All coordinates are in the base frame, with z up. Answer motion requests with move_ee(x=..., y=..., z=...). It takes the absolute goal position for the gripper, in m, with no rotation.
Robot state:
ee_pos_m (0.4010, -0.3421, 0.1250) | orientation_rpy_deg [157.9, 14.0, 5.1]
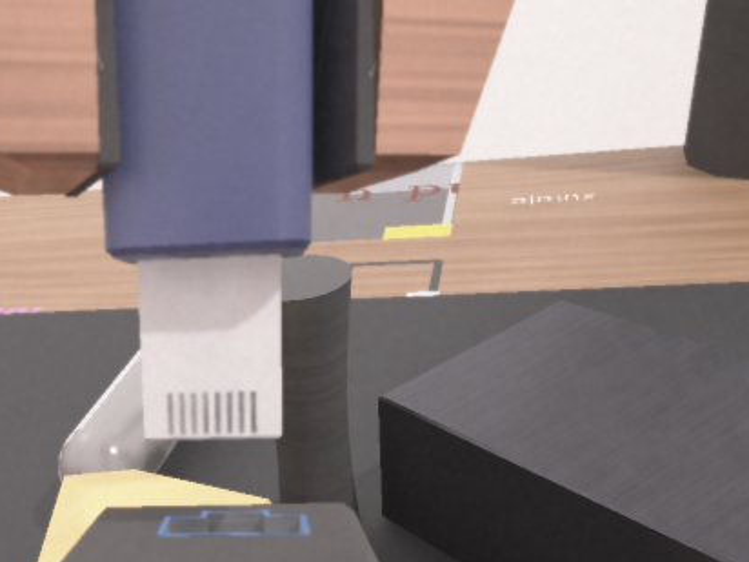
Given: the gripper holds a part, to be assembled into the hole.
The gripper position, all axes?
(0.4010, -0.3421, 0.1250)
